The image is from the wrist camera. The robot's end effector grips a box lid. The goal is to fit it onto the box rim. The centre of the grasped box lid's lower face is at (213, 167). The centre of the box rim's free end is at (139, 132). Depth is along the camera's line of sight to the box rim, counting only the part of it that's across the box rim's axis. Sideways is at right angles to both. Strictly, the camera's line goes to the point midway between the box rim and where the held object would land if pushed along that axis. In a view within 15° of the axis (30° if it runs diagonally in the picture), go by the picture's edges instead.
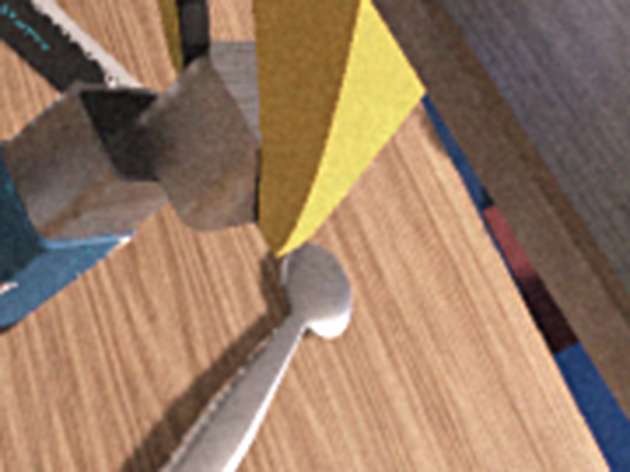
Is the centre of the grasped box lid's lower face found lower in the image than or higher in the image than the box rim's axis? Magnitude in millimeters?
12 mm lower
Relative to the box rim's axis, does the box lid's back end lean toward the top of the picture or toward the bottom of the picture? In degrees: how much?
4 degrees up
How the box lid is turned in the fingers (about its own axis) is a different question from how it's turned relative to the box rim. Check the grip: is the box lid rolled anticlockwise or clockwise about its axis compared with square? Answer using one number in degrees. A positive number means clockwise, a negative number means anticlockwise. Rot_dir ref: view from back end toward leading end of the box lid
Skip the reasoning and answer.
0
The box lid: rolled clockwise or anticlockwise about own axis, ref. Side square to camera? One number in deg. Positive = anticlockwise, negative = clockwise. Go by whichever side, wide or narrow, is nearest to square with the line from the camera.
-21
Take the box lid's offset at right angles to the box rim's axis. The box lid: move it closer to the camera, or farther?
Closer
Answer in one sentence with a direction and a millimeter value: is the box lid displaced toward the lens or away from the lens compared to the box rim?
It is displaced 6 mm away from the lens.
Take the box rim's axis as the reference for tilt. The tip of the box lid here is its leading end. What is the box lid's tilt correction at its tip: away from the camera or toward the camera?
The tip needs 7° toward the camera.
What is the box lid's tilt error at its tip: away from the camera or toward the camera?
The tip is off by 7° away from the camera.
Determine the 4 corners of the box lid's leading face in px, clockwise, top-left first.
(122, 117), (235, 109), (296, 214), (187, 237)
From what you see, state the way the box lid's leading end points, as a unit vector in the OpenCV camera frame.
[-0.61, 0.55, 0.56]
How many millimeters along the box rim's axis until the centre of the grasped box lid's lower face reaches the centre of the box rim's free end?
3 mm
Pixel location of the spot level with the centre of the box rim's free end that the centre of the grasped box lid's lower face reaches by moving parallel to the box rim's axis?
(200, 177)
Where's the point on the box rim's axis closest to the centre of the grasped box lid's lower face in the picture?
(153, 121)
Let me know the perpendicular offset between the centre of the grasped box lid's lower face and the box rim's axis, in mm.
14
